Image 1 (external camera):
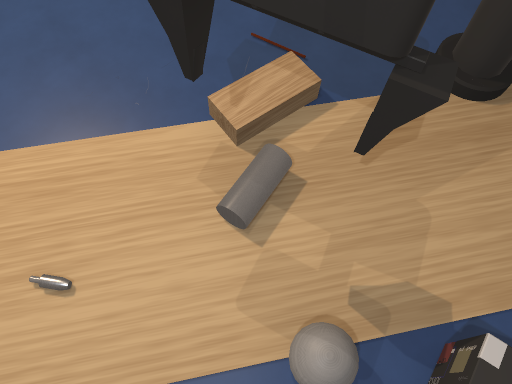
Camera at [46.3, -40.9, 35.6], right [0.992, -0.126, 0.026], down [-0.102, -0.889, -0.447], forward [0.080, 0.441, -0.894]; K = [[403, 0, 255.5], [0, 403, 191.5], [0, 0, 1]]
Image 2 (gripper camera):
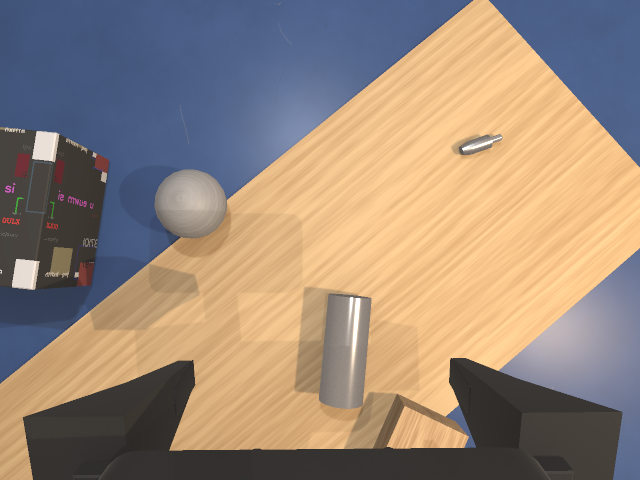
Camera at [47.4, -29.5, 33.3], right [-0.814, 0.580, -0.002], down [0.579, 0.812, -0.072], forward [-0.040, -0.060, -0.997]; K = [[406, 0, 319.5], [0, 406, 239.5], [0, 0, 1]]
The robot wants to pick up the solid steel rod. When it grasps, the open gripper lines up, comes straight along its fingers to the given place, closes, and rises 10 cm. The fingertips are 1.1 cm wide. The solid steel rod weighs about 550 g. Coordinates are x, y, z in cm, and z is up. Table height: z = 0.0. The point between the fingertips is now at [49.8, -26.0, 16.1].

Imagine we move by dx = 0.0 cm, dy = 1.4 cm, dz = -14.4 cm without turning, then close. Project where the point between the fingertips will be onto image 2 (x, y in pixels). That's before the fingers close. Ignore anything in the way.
[332, 339]

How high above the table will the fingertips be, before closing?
1.7 cm

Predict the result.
It's held firmly, and lifts cleanly.

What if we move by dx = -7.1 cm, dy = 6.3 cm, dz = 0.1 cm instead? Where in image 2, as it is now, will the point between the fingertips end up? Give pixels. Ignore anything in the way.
[551, 395]

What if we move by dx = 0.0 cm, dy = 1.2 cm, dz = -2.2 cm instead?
[336, 381]

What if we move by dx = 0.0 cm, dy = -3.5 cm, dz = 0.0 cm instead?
[273, 302]

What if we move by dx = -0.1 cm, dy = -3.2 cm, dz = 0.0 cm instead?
[279, 305]
